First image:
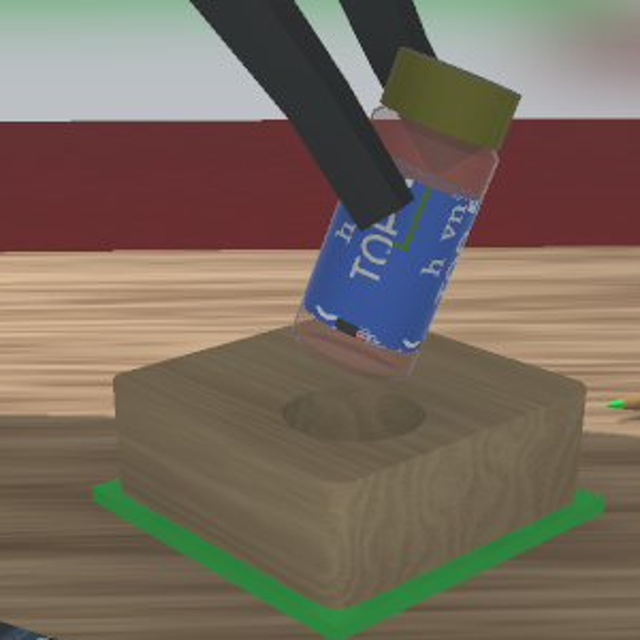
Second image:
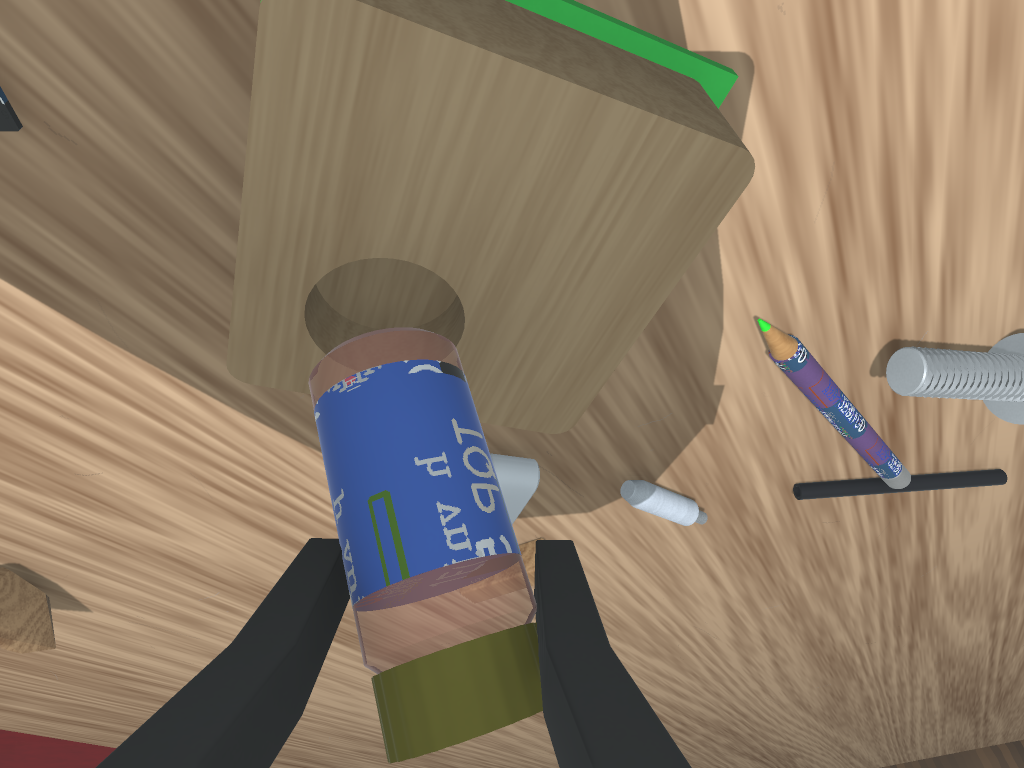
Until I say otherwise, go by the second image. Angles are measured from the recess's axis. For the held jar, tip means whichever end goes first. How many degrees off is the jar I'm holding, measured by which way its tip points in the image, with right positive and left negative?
-15°
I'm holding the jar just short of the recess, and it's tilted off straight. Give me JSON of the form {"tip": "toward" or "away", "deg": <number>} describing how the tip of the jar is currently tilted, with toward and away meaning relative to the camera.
{"tip": "toward", "deg": 15}
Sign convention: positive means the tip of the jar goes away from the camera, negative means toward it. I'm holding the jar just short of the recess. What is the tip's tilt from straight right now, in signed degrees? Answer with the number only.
-15
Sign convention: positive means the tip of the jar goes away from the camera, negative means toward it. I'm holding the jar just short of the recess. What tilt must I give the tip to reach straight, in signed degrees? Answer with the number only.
15
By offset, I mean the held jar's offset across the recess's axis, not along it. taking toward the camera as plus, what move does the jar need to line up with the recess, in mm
-1.6 mm
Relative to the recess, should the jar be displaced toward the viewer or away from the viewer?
Away from the viewer
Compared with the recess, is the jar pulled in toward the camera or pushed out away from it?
Pulled in
